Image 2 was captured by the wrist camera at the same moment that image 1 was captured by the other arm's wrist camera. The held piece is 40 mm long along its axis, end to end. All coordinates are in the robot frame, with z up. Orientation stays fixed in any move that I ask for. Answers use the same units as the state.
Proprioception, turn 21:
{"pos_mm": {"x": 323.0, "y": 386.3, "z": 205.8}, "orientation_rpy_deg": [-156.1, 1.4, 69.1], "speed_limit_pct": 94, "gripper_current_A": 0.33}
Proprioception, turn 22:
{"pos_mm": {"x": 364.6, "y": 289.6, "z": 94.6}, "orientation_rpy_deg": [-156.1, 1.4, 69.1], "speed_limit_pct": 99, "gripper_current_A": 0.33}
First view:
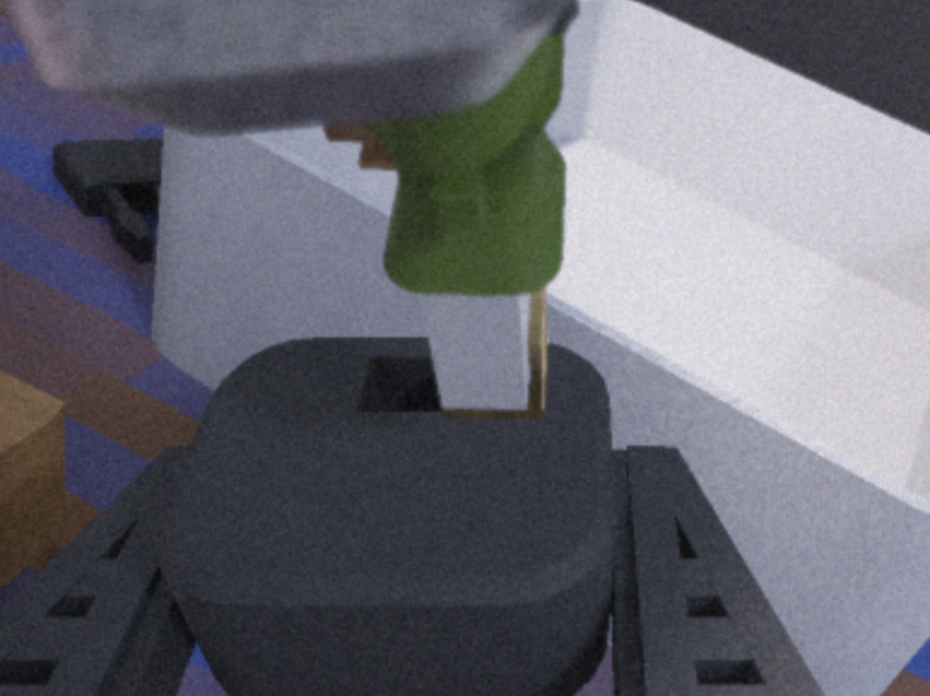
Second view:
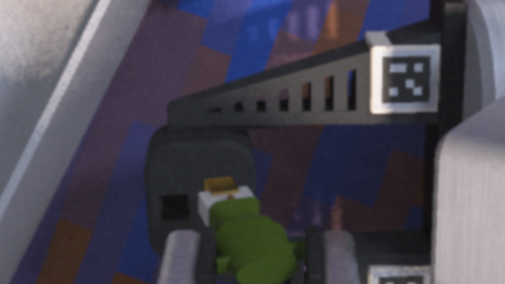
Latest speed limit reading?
99%
